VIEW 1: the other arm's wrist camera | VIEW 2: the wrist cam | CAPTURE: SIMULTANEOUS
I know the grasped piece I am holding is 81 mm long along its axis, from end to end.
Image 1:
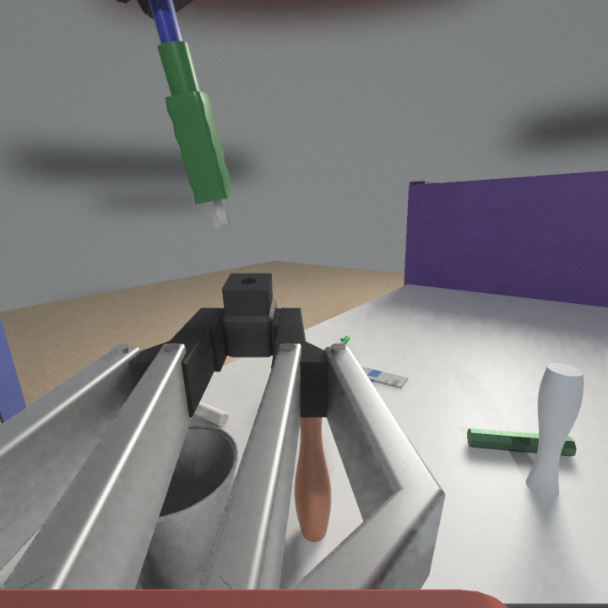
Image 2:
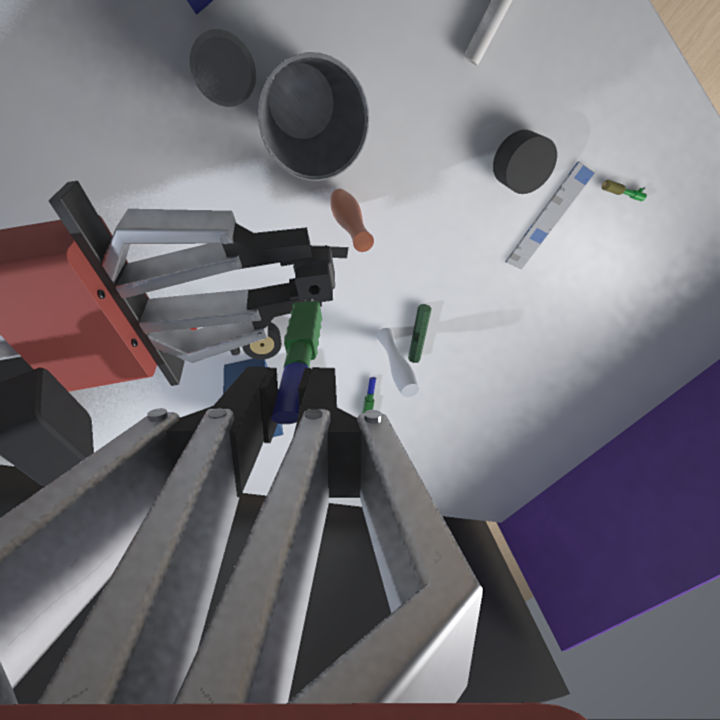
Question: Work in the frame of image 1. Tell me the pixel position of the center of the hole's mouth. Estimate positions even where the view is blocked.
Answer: (248, 280)

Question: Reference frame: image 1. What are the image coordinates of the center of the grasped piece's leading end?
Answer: (222, 225)

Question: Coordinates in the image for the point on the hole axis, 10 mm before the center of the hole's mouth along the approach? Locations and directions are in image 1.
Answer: (246, 256)

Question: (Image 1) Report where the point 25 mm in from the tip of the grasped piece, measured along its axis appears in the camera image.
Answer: (202, 152)

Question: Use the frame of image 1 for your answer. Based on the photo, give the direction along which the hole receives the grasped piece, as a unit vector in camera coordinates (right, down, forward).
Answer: [0.00, 0.90, 0.43]

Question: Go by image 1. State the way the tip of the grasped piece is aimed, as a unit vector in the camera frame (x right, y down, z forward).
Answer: [0.16, 0.87, 0.46]

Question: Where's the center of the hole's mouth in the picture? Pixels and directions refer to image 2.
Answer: (314, 290)

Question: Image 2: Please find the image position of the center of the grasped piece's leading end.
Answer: (309, 303)

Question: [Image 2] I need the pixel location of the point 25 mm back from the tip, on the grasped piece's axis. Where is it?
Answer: (304, 329)

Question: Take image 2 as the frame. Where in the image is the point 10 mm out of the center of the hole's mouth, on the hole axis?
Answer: (314, 300)

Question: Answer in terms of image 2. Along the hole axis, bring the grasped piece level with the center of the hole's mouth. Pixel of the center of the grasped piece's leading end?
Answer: (310, 278)

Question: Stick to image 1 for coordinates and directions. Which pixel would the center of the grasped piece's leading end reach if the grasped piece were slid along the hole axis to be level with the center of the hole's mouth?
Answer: (228, 281)

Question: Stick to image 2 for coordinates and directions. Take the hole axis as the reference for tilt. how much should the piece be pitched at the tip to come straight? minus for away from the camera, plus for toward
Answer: +8°

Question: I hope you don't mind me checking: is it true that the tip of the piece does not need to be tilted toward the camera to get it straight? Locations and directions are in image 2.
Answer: No

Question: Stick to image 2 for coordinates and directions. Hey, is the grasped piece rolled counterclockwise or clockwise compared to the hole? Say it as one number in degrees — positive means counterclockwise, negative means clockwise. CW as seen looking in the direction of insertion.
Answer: -1

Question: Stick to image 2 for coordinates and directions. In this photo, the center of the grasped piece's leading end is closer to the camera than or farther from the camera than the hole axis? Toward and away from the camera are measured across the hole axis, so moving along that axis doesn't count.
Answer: closer

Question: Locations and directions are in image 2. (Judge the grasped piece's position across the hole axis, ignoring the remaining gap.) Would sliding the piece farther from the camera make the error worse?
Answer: No

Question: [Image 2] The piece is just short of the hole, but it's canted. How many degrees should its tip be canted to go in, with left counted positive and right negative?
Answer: +4°

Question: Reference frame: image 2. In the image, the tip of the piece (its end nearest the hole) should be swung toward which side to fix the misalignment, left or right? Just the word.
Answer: left

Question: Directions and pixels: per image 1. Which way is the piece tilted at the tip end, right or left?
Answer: Right
